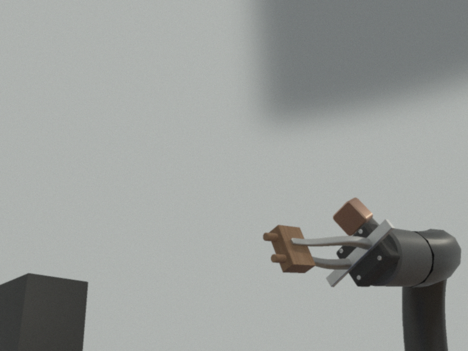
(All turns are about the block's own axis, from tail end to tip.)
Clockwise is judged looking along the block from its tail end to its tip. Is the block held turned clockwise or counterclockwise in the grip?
counterclockwise
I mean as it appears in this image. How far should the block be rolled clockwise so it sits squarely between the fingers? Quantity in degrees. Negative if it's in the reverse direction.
-10
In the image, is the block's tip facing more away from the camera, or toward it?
toward
